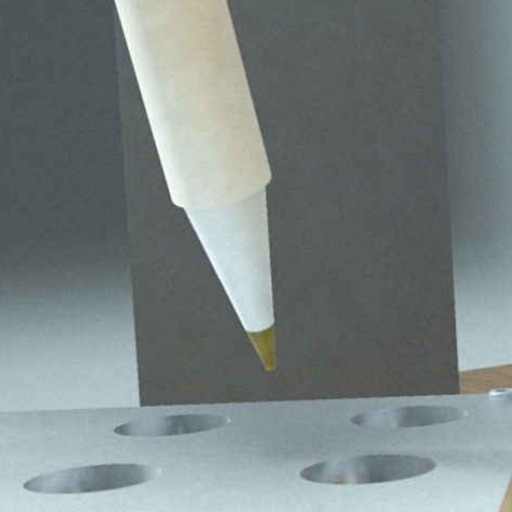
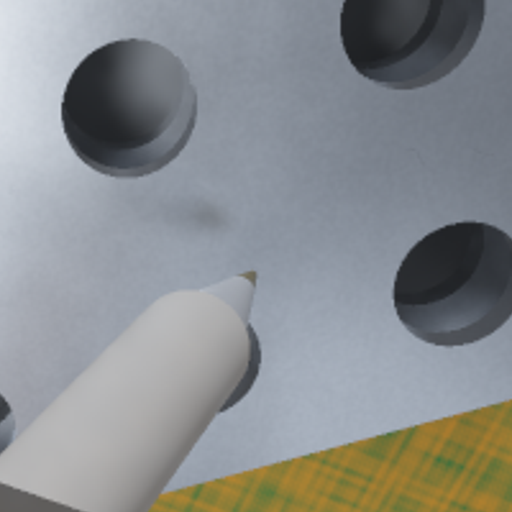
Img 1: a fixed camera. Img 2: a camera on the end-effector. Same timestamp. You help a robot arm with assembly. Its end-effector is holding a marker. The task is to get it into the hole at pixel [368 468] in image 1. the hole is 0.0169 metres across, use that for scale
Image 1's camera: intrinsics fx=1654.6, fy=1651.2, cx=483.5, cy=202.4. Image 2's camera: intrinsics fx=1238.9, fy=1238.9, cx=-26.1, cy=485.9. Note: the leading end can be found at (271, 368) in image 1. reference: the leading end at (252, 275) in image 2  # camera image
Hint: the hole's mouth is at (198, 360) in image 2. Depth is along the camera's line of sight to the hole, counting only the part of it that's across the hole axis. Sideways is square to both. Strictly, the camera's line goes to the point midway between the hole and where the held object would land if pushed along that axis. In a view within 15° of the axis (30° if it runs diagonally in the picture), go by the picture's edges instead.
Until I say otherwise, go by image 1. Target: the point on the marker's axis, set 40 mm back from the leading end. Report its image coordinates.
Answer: (192, 79)

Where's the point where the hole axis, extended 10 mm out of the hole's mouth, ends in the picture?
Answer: (363, 388)

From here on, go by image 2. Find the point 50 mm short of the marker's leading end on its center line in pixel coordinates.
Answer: (115, 437)

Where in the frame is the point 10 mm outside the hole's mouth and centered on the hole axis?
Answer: (206, 388)

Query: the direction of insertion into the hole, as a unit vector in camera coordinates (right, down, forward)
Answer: [0.05, -0.45, 0.89]

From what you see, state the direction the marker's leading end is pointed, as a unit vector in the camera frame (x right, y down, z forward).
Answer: [0.42, -0.43, 0.80]

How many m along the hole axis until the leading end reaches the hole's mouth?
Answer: 0.012 m

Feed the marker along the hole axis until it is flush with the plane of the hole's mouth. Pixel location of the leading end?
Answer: (239, 249)

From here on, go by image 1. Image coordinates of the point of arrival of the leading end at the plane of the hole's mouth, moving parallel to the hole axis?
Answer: (276, 457)

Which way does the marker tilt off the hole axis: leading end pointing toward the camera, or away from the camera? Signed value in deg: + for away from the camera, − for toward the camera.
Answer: 20

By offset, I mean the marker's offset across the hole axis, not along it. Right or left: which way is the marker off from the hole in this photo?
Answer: It's off to the left.

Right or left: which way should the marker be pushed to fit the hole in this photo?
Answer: It should be pushed to the right.

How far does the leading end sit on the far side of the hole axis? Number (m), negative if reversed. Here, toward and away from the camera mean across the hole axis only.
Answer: 0.011

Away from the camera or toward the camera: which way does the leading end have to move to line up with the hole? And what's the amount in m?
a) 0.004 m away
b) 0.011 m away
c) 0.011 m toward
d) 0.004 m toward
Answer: c

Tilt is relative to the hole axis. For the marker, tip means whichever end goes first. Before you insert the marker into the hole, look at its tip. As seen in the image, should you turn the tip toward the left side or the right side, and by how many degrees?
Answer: The left side, 10 degrees

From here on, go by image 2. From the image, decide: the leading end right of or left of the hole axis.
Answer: Right

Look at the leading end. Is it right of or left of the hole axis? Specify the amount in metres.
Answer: Right, 0.010 m

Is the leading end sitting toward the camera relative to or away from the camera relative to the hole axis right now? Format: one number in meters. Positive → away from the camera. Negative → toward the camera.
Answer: -0.012

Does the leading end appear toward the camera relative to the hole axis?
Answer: Yes
